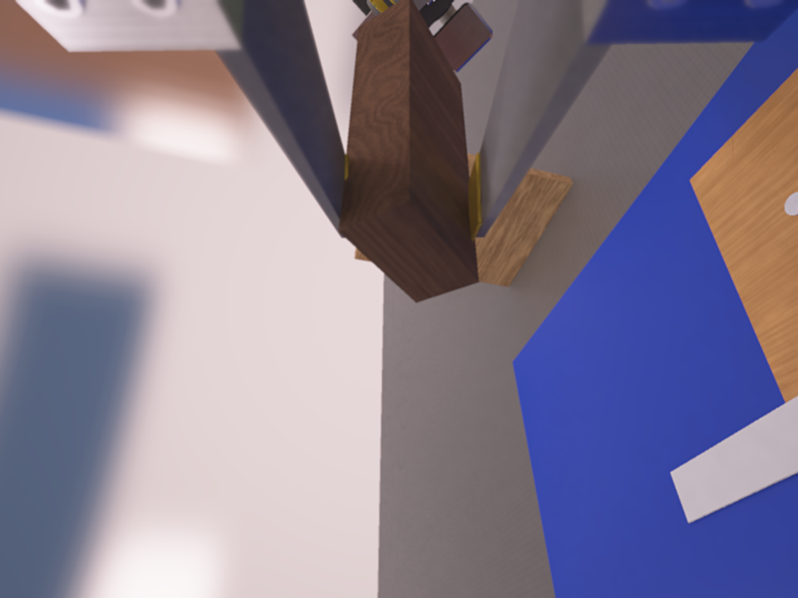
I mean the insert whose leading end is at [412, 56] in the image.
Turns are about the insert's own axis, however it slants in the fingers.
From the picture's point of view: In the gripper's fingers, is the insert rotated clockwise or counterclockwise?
Counterclockwise
